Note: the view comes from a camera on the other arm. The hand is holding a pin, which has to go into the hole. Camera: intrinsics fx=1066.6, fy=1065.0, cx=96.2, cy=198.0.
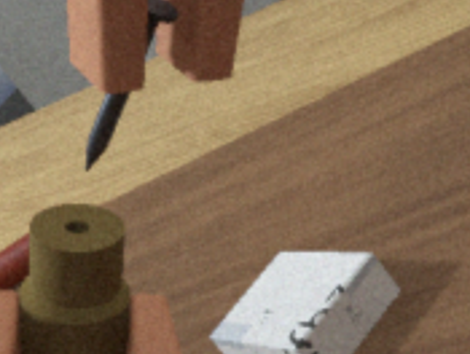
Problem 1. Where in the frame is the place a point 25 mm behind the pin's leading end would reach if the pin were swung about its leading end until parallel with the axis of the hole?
[91, 9]
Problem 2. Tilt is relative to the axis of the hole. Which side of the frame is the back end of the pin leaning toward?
Right
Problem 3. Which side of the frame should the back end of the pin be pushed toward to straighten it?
Left
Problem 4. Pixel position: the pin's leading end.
[86, 170]
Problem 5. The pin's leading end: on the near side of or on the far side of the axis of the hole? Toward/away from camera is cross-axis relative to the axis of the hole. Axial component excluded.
Near side
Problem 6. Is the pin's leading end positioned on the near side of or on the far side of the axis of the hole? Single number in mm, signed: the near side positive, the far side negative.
3
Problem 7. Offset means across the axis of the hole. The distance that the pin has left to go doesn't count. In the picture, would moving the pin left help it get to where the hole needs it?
Yes
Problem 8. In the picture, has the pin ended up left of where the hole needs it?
No
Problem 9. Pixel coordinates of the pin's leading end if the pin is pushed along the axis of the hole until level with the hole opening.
[84, 238]
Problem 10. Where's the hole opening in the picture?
[77, 226]
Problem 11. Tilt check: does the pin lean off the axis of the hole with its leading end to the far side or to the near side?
Far side
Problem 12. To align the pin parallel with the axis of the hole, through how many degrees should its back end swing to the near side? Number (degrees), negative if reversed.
-3
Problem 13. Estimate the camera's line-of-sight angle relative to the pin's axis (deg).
61°
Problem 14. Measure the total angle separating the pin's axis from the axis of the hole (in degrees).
18°
